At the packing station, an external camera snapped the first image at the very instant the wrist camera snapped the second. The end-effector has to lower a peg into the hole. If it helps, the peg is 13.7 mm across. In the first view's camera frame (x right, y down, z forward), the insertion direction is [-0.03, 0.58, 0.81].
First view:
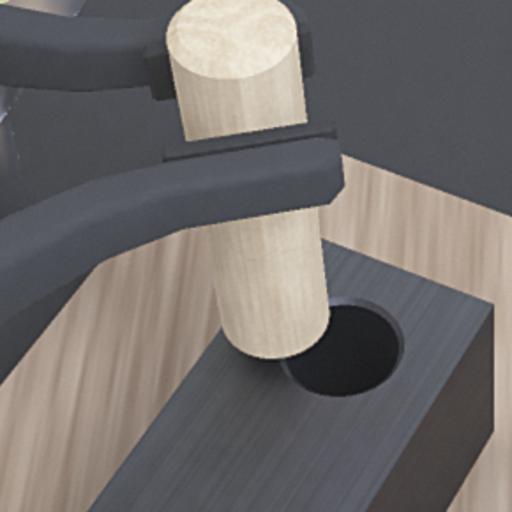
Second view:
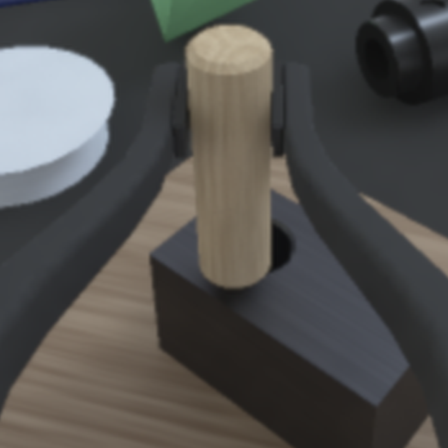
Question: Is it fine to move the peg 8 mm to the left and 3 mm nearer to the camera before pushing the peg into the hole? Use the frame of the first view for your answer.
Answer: Not yet. That move goes the wrong way. Move the peg 8 mm to the right and 3 mm nearer to the camera. Then slide it straight in.
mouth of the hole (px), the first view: x=341, y=346
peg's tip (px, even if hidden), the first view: x=276, y=321
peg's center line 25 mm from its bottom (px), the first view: x=255, y=190
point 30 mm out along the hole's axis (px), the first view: x=324, y=188
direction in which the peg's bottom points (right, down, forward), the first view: [-0.03, 0.58, 0.81]
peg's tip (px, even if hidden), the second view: x=235, y=264
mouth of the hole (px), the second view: x=255, y=244
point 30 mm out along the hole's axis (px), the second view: x=254, y=128
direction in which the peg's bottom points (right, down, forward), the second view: [0.00, 0.83, 0.56]
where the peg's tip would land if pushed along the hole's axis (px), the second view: x=235, y=273
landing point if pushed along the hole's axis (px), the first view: x=278, y=333
